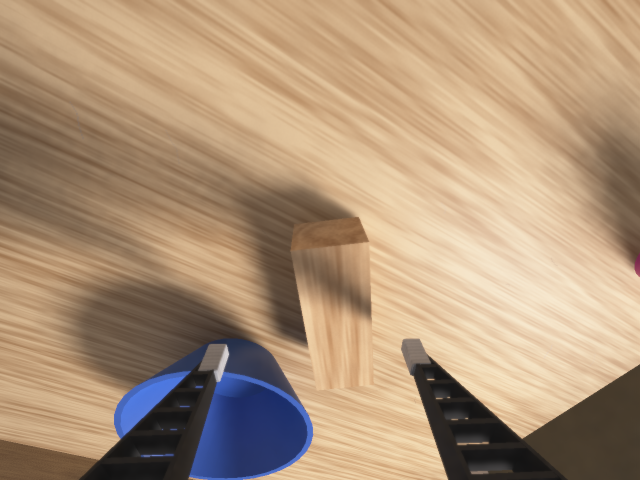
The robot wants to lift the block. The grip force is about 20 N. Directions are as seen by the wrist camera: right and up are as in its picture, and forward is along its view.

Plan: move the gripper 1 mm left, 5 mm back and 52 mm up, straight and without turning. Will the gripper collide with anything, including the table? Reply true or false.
false

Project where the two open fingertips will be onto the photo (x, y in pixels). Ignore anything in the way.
(221, 244) and (402, 241)

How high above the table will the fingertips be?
21 mm

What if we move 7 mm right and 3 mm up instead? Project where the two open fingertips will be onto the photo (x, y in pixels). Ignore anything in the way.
(243, 342) and (416, 338)

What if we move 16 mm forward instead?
(238, 337) and (392, 332)
